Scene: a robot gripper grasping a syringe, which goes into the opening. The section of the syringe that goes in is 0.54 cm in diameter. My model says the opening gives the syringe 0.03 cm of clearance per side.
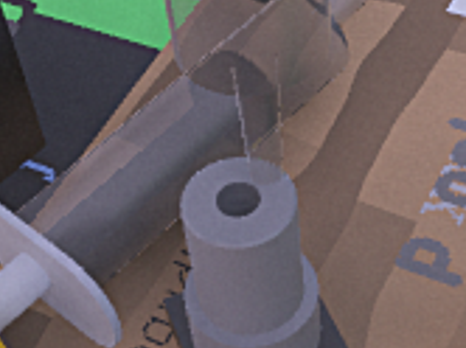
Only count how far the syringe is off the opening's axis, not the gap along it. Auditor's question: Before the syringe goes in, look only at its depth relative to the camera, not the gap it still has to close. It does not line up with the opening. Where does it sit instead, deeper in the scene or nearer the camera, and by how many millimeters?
Deeper in the scene, 1 mm
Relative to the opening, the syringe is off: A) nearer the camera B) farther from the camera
B
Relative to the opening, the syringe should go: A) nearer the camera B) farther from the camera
A
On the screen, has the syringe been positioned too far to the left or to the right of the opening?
It has been positioned too far to the right.
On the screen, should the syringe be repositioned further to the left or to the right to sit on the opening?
It should be repositioned further to the left.
